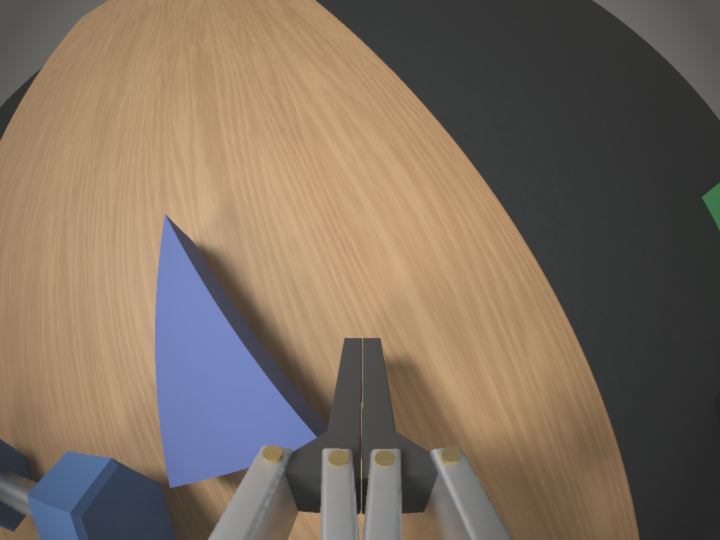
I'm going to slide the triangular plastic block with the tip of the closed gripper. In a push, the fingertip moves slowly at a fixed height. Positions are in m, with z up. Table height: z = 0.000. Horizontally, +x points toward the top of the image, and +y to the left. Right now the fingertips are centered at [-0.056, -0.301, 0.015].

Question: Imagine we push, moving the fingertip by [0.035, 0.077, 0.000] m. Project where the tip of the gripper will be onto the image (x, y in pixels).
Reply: [193, 274]

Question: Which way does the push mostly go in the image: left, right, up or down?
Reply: left

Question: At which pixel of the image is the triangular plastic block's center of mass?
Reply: [217, 375]

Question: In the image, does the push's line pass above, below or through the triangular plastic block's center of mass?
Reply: Above it

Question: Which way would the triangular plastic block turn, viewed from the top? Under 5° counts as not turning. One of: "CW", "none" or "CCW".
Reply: CCW
